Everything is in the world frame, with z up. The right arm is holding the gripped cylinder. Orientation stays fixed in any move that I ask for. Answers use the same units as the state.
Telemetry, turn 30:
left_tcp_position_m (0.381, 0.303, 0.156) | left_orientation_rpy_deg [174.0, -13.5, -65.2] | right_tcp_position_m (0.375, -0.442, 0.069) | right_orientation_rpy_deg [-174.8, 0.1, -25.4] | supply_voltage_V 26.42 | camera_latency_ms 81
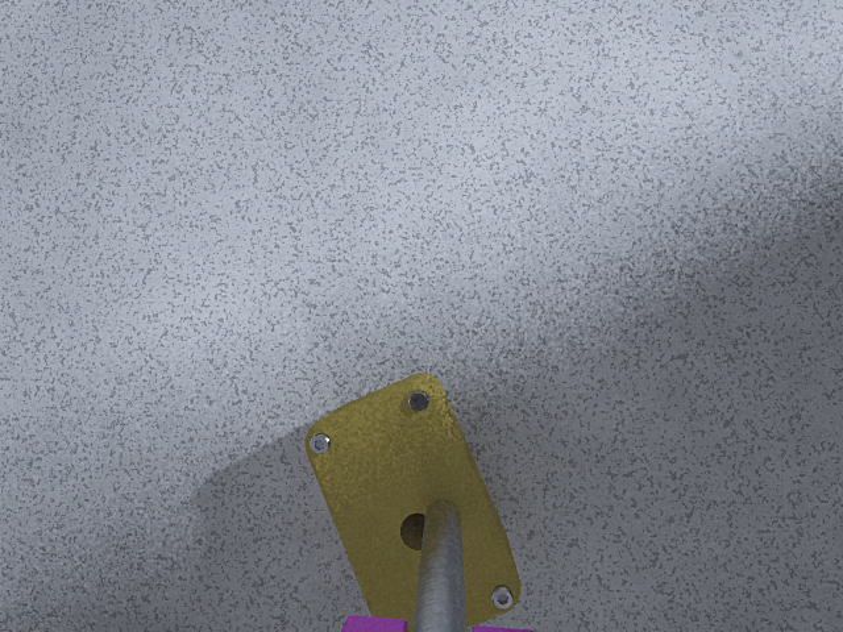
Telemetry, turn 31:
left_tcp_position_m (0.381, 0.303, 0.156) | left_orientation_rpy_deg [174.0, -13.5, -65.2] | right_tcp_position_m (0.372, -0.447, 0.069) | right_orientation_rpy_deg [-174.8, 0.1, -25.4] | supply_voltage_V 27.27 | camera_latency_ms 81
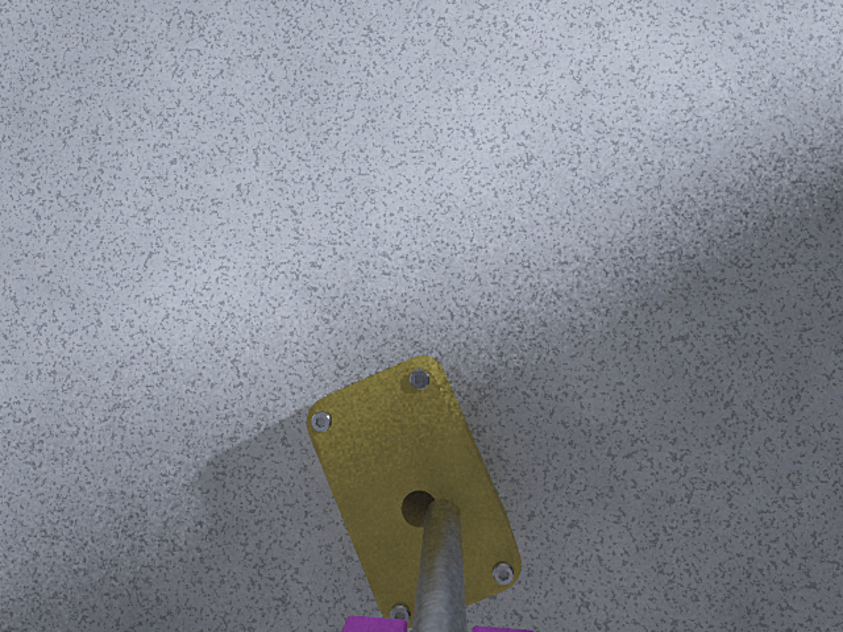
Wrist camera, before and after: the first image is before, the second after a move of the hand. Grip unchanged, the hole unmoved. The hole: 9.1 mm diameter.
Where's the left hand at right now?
(0.381, 0.303, 0.156)

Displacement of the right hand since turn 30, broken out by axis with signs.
(-0.003, -0.005, 0.000)
